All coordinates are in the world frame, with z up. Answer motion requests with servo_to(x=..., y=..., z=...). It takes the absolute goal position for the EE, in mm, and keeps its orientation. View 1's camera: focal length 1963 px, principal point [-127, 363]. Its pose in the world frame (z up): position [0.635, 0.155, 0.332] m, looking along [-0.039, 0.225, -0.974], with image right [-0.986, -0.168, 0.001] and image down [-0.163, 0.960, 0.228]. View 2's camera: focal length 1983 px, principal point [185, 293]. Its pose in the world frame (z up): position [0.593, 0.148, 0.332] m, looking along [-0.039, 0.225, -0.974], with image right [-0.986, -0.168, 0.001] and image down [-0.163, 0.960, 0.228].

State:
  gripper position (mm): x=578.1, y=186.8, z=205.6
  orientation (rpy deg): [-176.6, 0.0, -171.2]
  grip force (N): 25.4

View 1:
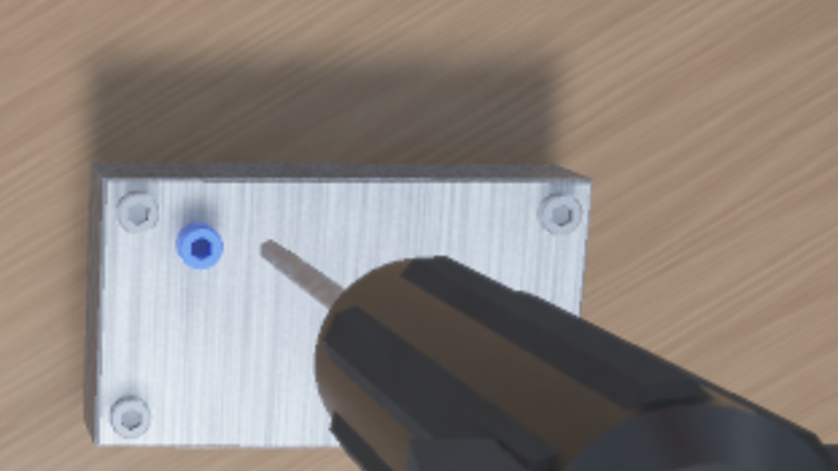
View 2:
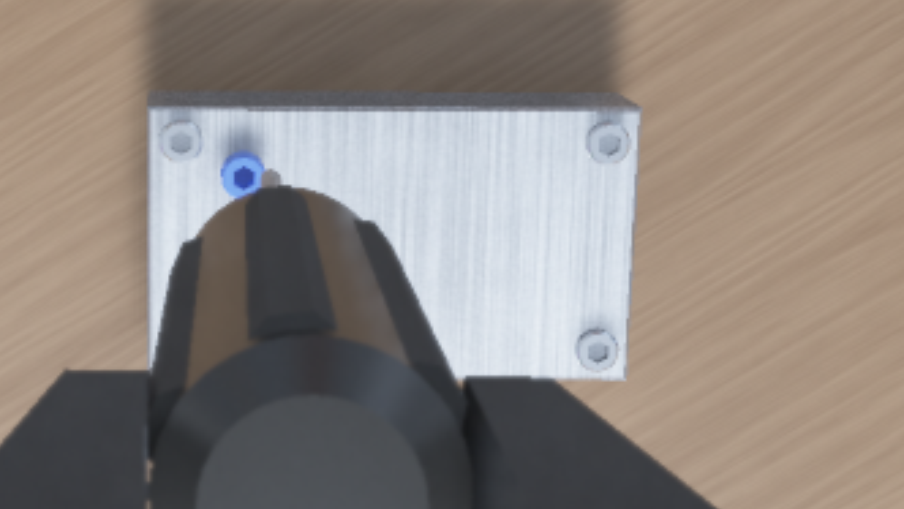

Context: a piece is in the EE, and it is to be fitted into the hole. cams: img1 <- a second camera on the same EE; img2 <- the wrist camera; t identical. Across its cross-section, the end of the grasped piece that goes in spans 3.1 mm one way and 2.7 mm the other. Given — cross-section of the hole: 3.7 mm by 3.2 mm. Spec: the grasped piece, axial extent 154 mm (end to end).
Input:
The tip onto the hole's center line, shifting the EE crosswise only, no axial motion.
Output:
servo_to(x=579.3, y=194.0, z=205.6)
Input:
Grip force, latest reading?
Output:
25.4 N
